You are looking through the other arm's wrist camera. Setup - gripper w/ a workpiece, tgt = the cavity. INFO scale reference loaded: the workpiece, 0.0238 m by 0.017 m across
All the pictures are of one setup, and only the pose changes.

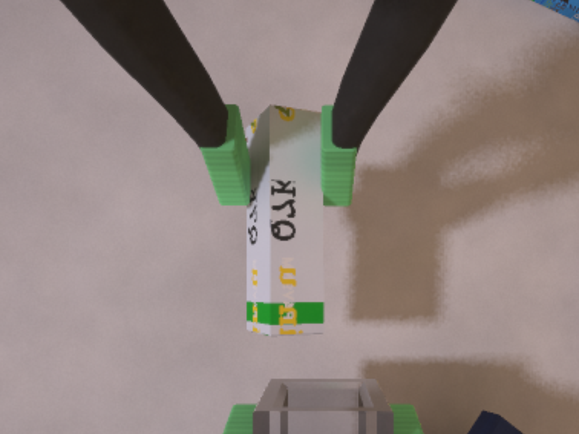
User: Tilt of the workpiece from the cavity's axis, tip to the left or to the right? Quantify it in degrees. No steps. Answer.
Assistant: 0.3° right
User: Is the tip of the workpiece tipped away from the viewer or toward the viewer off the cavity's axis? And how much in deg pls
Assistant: 1.4° toward
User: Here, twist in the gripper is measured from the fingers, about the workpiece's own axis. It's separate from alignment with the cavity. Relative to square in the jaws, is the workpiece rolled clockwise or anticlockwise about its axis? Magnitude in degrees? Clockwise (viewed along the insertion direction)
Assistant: 24.9° anticlockwise
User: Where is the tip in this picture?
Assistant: [283, 332]
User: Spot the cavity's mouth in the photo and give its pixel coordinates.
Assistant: [323, 393]
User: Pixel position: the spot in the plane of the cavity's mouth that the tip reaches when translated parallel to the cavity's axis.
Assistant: [283, 384]

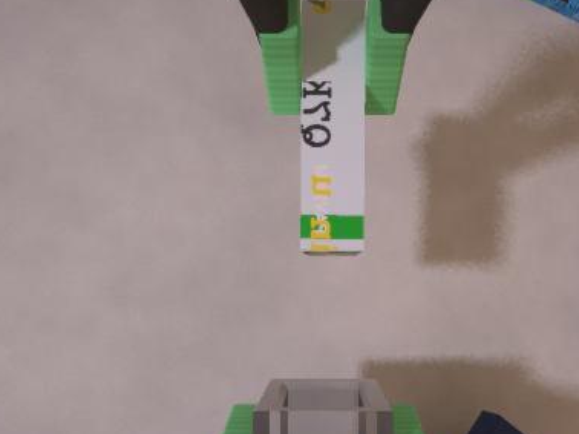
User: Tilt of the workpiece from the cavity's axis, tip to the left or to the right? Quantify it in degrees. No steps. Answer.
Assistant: 0.4° left
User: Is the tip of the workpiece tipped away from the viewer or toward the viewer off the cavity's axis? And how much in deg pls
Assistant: 0.1° toward
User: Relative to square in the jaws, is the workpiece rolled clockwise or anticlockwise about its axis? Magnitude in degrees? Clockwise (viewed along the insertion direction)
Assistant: 0.0°
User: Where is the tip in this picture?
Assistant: [331, 253]
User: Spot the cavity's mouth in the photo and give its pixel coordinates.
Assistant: [323, 393]
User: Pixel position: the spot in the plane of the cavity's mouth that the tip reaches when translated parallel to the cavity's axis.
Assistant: [331, 393]

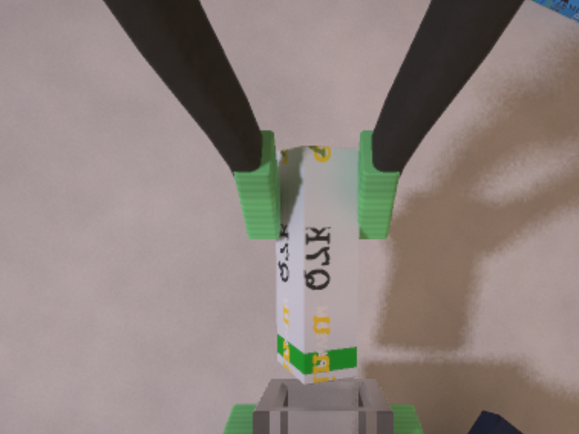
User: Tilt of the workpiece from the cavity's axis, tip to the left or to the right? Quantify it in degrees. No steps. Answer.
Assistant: 0.2° left
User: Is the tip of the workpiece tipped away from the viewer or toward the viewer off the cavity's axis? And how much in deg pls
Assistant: 9.2° away
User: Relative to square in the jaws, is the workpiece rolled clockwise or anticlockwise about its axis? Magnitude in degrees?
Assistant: 24.1° anticlockwise
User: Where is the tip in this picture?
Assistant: [315, 369]
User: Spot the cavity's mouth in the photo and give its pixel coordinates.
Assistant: [323, 393]
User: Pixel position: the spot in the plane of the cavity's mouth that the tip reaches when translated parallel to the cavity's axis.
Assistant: [315, 384]

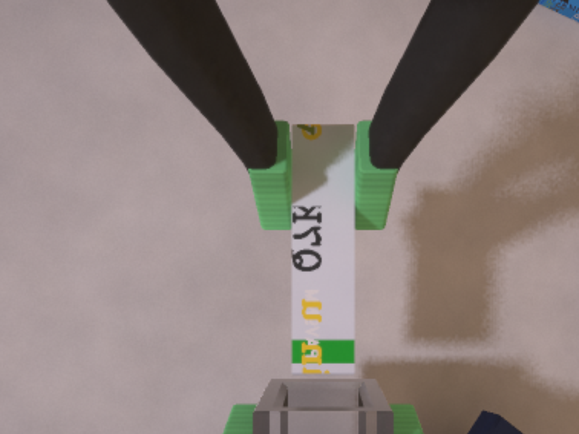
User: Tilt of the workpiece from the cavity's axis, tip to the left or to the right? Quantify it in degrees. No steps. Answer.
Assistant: 0.0°
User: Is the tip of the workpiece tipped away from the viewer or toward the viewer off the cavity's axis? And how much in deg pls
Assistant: 0.0°
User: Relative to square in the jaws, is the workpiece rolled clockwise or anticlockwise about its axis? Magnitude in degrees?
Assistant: 0.0°
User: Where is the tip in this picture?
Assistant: [323, 367]
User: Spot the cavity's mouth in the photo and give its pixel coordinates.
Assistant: [323, 393]
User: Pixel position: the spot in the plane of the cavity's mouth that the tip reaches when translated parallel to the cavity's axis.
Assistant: [323, 393]

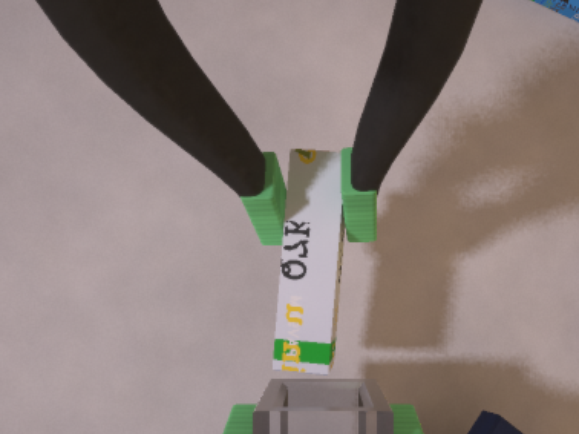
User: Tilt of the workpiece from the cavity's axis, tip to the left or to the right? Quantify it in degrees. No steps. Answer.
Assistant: 4.7° left
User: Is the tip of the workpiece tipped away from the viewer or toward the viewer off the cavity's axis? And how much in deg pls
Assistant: 0.8° toward
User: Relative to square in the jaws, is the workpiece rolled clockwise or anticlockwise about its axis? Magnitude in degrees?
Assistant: 0.1° anticlockwise
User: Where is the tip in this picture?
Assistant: [305, 367]
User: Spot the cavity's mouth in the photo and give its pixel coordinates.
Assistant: [323, 393]
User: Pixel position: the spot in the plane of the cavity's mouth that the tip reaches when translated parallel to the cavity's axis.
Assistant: [305, 381]

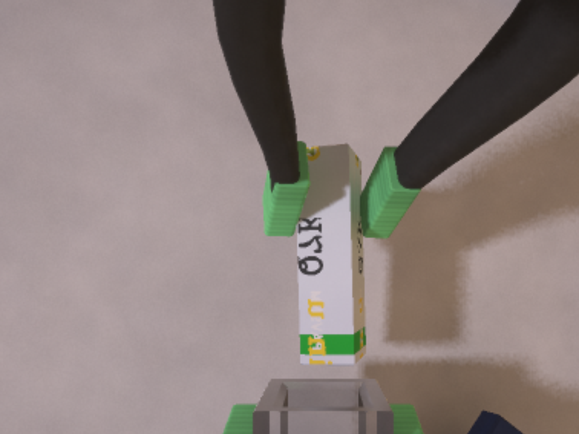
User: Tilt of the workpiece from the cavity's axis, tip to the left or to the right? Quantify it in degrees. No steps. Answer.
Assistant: 1.6° right
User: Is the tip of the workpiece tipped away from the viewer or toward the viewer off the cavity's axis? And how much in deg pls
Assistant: 0.1° away
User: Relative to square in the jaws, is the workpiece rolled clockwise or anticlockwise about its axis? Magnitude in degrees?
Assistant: 26.2° clockwise
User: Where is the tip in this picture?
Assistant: [335, 359]
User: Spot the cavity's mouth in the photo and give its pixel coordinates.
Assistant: [323, 393]
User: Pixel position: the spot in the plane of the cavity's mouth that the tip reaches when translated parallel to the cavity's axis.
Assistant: [335, 379]

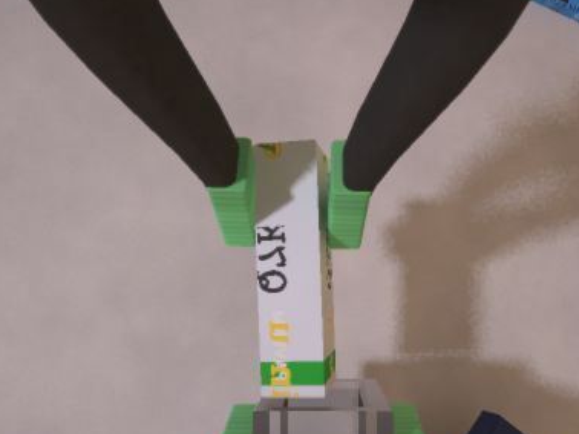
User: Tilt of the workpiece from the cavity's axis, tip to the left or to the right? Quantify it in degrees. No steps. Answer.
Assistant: 2.0° right
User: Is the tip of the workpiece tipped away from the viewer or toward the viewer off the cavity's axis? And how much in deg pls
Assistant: 0.0°
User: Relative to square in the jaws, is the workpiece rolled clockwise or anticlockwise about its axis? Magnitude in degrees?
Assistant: 9.4° clockwise
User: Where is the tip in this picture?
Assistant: [301, 388]
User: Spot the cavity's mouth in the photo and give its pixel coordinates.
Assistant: [323, 393]
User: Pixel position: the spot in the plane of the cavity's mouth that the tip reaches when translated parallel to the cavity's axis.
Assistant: [301, 395]

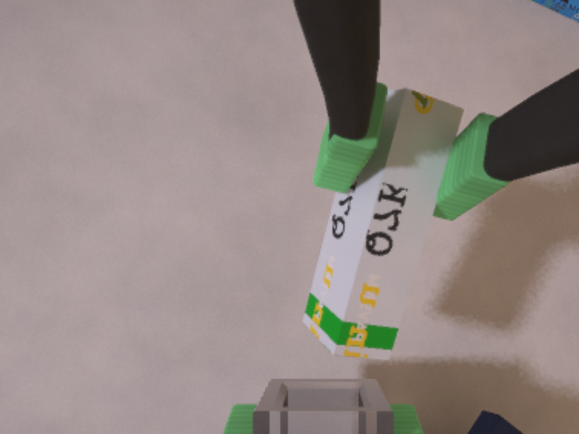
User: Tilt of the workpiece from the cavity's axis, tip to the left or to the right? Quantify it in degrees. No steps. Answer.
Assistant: 14.5° left
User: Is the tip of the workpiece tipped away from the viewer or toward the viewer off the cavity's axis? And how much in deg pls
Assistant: 11.7° away
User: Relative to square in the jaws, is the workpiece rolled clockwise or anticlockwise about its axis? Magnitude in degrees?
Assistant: 17.7° anticlockwise
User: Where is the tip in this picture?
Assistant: [343, 341]
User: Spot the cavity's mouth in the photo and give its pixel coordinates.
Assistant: [323, 393]
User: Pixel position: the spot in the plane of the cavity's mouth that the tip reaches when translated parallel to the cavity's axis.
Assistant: [343, 396]
